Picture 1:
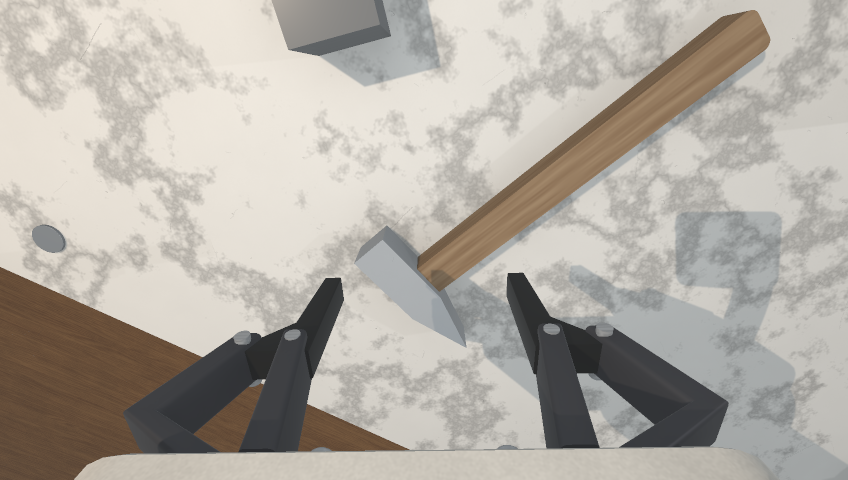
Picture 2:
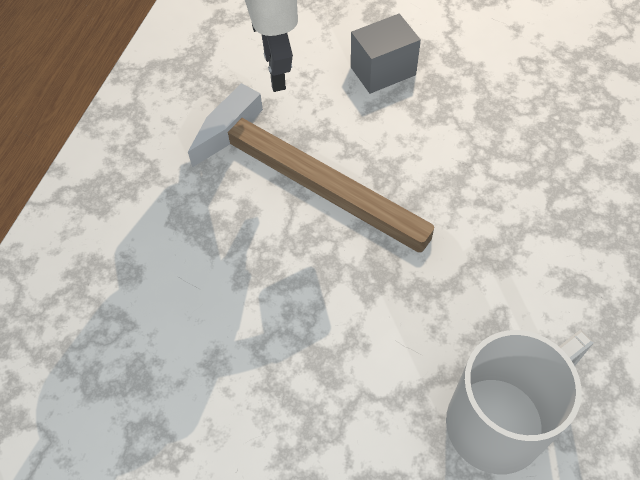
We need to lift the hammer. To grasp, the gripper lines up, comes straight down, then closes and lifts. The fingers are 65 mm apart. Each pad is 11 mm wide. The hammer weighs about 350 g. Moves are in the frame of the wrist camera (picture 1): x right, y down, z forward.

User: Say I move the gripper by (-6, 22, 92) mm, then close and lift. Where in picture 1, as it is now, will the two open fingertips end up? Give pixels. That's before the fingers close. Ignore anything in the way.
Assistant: (363, 304) and (465, 301)

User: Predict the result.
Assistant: It's held firmly, and lifts cleanly.
